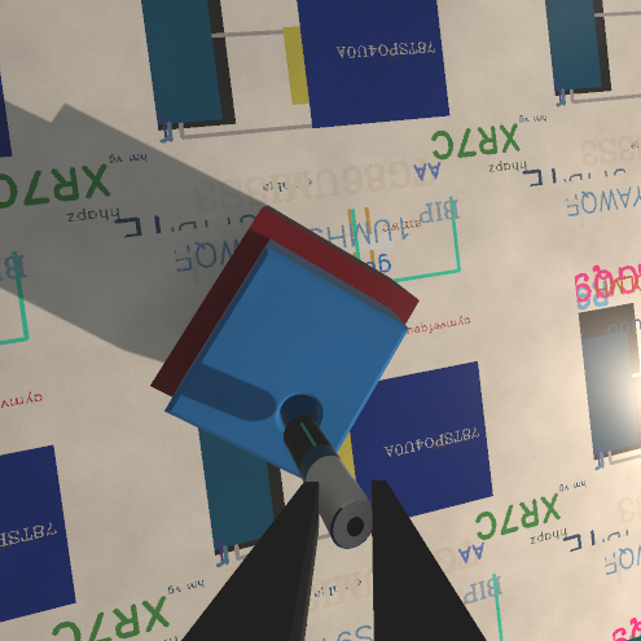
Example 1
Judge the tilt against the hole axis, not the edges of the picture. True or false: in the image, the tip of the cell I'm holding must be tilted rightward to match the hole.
True
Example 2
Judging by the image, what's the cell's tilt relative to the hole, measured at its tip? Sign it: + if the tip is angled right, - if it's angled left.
-14°
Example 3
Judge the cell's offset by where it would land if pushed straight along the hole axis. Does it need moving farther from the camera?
No.
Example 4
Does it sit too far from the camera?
Yes.
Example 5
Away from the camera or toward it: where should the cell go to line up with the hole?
Toward it
